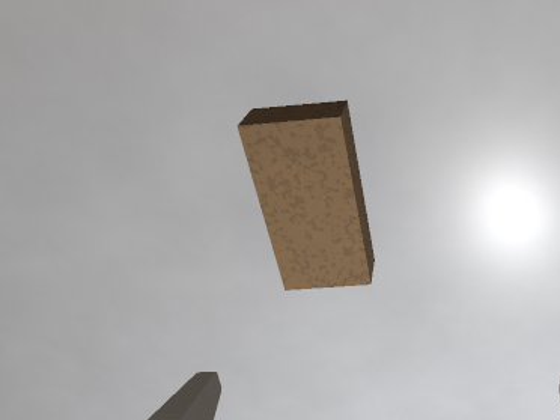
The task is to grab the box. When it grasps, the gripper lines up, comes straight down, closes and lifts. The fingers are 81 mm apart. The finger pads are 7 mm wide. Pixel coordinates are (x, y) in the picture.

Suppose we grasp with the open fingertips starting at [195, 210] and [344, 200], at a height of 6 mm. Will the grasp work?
No.
